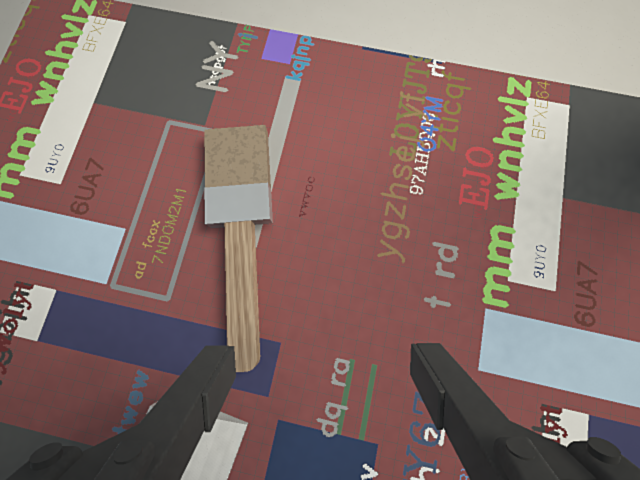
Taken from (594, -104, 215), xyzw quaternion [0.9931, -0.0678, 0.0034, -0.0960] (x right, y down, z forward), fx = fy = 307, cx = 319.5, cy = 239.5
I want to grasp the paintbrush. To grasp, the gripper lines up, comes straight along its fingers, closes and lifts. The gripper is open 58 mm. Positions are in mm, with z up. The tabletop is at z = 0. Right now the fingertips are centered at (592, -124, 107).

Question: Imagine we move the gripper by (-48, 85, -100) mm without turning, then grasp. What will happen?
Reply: It's held firmly, and lifts cleanly.

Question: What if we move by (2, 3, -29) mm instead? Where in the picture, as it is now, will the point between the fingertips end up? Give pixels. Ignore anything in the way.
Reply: (325, 339)

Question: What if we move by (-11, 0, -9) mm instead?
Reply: (291, 359)

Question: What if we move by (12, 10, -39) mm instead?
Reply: (345, 317)
